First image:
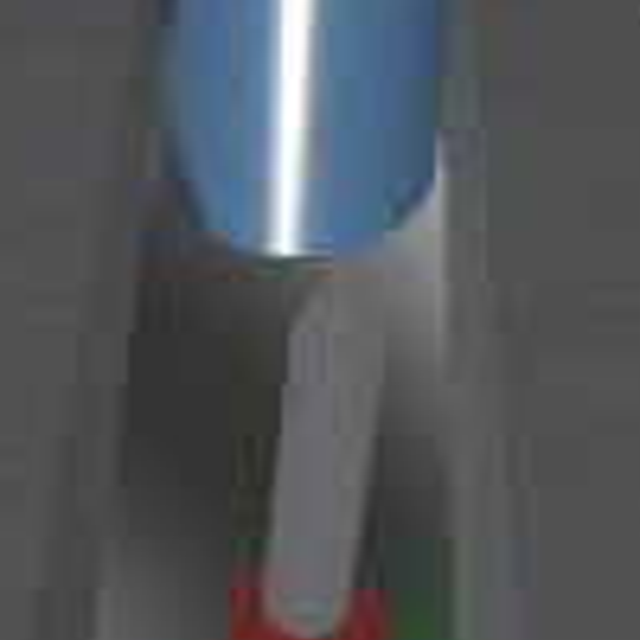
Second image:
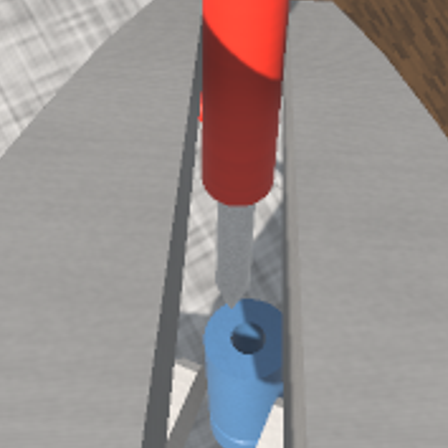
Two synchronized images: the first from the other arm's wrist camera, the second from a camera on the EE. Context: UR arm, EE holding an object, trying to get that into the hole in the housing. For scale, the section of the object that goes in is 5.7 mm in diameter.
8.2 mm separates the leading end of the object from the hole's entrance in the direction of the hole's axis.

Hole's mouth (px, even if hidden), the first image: (298, 152)
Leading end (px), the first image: (350, 248)
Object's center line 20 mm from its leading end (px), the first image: (324, 456)
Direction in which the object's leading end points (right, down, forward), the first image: [0.07, -0.68, -0.73]
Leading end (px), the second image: (231, 306)
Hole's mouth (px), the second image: (248, 338)
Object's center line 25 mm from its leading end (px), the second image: (235, 226)
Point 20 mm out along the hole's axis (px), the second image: (247, 279)
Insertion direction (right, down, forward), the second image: [0.03, 0.65, 0.76]
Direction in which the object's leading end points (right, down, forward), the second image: [-0.02, 0.65, 0.76]
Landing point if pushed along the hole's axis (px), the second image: (232, 329)
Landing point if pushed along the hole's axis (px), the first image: (357, 149)
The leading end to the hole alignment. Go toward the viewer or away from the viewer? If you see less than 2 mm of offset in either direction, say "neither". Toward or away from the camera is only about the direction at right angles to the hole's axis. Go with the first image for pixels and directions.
neither
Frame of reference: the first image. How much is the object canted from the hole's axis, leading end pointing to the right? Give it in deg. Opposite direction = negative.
2.2
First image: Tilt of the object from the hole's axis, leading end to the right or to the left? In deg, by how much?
2.2° right
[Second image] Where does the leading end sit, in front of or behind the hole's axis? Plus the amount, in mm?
2 mm behind
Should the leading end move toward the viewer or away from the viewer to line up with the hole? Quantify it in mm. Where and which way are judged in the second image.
2 mm toward
